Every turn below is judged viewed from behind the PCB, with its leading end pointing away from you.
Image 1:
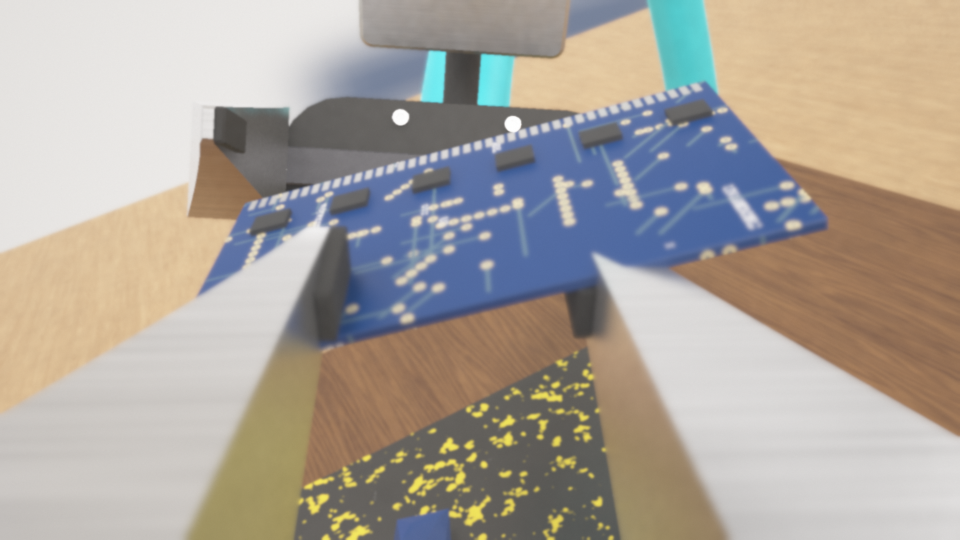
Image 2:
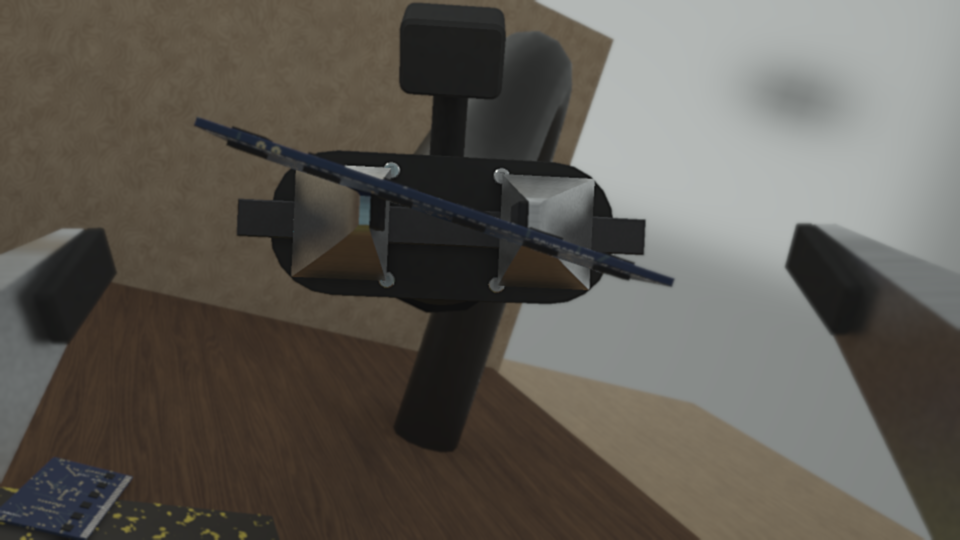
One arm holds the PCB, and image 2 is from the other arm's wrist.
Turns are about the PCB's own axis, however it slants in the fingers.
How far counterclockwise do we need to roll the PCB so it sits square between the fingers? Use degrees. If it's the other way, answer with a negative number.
-16
